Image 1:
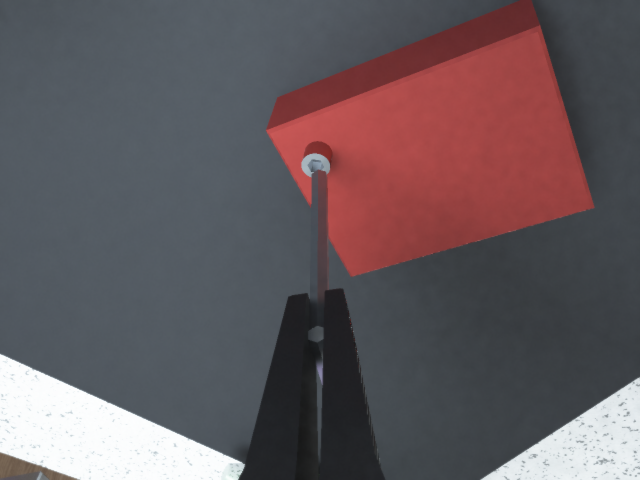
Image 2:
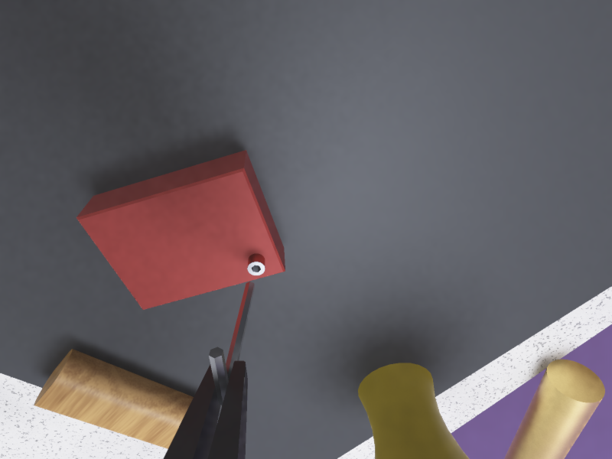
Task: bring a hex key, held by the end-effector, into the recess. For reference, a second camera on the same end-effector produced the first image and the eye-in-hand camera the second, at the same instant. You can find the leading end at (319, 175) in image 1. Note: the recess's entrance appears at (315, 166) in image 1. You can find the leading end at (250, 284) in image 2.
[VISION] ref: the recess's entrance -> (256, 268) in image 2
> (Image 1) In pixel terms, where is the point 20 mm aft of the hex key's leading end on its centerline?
(319, 239)
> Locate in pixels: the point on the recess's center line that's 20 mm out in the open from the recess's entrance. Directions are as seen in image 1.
(303, 223)
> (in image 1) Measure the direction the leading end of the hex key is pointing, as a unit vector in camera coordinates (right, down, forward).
[0.00, -0.65, 0.76]
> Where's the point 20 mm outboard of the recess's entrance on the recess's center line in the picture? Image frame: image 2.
(254, 308)
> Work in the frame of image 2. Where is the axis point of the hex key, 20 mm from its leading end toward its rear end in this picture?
(240, 326)
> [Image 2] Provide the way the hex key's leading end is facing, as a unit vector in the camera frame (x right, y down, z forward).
[0.02, -0.51, 0.86]
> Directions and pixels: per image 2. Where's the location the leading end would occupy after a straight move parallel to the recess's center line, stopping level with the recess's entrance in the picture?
(251, 272)
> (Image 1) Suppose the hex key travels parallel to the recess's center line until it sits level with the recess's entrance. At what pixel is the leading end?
(323, 158)
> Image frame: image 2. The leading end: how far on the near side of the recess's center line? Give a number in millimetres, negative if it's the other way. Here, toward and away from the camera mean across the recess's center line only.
-1.9
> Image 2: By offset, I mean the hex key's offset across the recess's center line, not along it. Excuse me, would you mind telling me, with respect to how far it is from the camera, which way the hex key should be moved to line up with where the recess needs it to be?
Nearer the camera
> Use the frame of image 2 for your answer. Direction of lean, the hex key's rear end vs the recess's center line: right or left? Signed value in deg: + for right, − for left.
-6
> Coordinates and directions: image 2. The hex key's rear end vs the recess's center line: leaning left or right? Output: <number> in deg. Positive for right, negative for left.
-6
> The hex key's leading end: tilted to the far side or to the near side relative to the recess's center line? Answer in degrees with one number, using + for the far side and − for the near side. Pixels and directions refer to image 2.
2
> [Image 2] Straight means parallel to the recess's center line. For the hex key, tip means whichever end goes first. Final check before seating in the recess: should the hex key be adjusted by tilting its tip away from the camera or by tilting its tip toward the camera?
It should be adjusted by tilting its tip 2° toward the camera.
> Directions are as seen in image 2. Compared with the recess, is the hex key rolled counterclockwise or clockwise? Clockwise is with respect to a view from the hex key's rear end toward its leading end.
clockwise
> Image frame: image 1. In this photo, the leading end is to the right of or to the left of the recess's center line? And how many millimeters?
1.2 mm right
